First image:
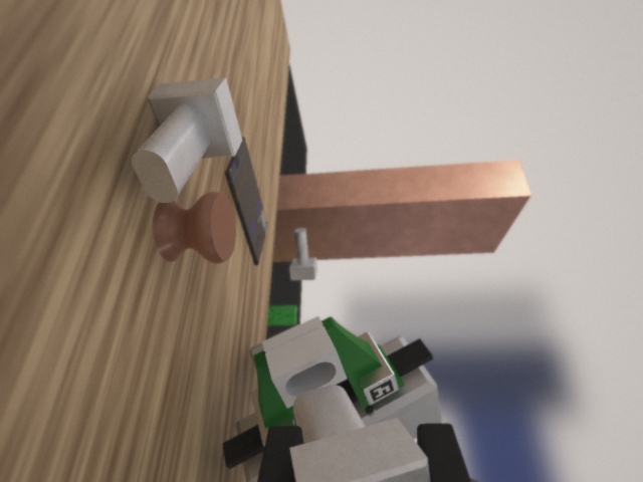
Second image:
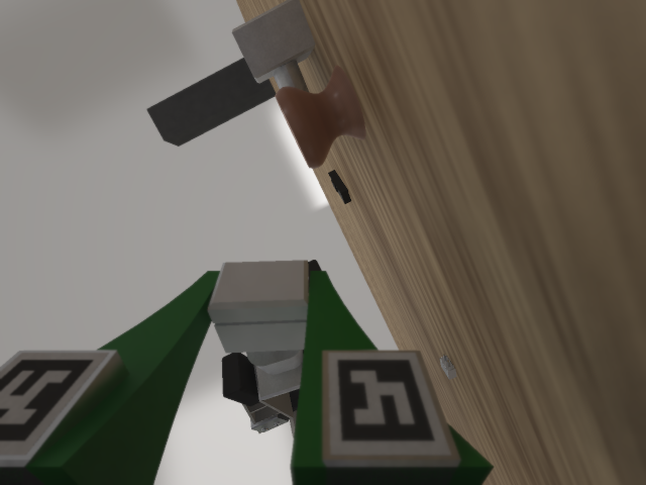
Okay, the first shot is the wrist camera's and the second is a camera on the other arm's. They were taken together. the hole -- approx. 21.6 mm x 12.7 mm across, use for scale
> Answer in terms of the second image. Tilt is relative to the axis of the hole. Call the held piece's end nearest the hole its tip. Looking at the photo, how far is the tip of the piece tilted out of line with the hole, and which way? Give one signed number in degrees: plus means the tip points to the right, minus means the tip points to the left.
-4°

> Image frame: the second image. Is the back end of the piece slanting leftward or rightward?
It slants rightward.

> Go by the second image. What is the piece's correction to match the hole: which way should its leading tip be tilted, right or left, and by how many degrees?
Right, 4 degrees

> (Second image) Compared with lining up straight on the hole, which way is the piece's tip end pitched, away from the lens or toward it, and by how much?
Toward the lens, 20°

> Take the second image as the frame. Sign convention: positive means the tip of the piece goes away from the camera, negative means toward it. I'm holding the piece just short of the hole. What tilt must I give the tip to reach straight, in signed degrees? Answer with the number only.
20
